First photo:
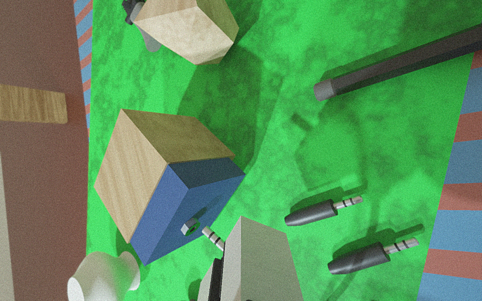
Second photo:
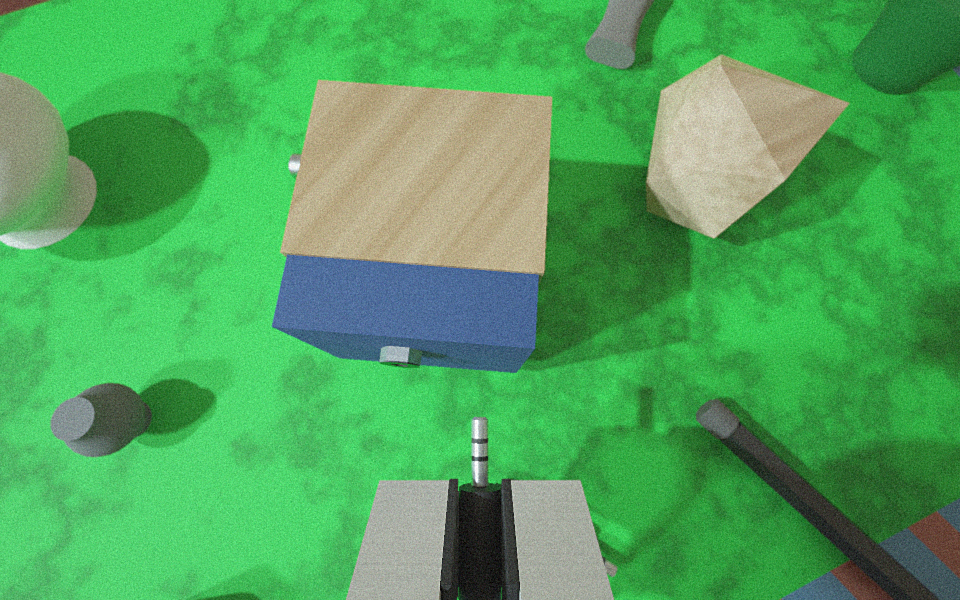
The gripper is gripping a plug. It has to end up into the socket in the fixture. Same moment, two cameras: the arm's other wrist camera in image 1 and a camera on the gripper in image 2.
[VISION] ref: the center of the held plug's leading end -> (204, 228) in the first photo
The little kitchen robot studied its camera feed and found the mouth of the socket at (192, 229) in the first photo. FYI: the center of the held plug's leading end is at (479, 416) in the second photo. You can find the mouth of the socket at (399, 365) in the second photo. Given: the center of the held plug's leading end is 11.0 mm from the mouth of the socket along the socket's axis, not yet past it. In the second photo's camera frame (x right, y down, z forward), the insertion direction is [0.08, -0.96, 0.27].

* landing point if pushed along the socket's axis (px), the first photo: (189, 209)
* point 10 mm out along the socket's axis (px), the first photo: (204, 243)
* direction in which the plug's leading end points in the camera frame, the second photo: [0.00, -0.99, 0.17]
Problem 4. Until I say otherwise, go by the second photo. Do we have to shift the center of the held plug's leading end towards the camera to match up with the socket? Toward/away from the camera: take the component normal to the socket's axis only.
no
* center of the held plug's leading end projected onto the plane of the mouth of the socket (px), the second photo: (484, 364)
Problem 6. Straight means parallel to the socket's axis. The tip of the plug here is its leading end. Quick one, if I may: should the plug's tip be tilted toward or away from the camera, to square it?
Away
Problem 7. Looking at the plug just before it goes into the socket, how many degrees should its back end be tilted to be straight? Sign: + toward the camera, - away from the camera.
+5°
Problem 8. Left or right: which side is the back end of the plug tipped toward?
Right
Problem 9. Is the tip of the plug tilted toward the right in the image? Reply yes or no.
no
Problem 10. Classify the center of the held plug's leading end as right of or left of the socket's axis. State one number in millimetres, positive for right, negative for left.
+19.4
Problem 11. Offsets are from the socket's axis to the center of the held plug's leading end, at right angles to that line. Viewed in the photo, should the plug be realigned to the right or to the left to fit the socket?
Left
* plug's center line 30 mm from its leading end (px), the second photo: (479, 572)
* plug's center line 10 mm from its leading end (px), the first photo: (220, 243)
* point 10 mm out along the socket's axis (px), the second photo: (394, 406)
